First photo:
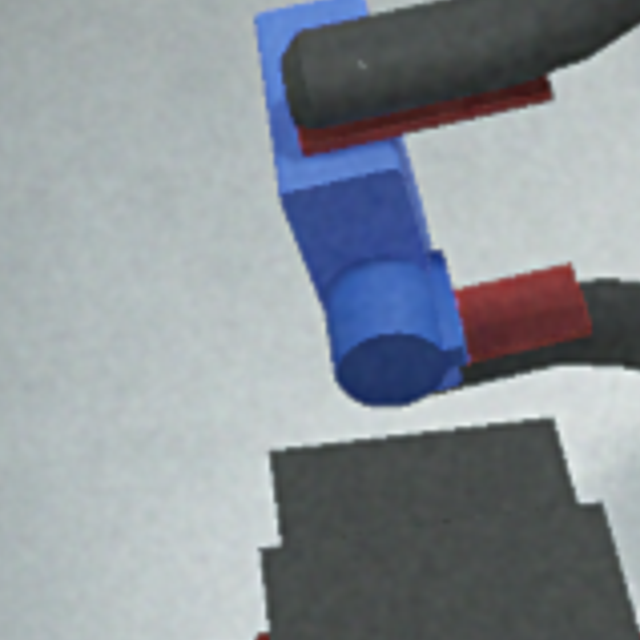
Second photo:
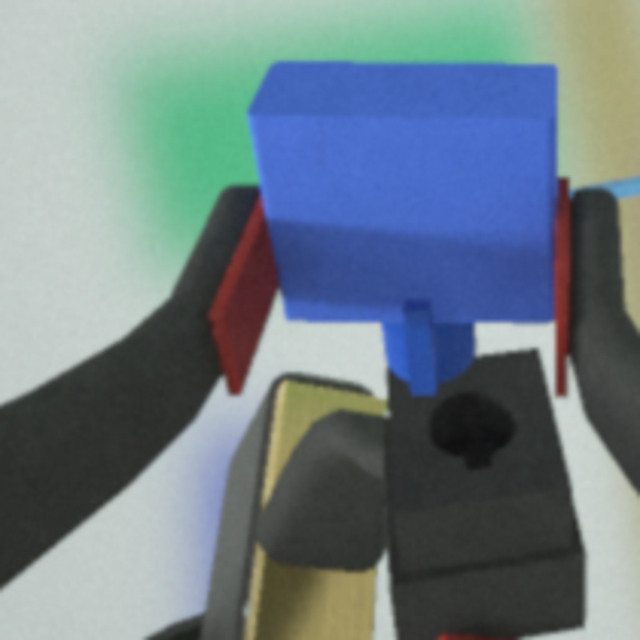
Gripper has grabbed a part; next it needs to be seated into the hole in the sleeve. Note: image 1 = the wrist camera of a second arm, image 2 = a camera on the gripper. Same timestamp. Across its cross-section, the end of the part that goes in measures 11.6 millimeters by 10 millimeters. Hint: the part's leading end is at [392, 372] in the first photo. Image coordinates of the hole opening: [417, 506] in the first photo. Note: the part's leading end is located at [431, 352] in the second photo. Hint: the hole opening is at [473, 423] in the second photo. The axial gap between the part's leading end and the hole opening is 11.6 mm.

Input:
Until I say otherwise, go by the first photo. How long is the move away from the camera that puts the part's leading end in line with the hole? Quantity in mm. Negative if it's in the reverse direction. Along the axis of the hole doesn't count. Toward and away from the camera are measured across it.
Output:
4
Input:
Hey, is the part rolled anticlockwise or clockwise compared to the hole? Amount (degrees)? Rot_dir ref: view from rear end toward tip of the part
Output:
Clockwise, 11 degrees
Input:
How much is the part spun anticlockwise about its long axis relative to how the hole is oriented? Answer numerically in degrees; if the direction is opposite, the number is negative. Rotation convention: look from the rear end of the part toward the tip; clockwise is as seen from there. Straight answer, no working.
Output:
-11
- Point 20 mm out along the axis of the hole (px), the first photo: [383, 335]
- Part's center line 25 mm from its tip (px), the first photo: [356, 179]
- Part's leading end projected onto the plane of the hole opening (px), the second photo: [437, 426]
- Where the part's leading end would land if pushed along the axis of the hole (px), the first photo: [413, 476]
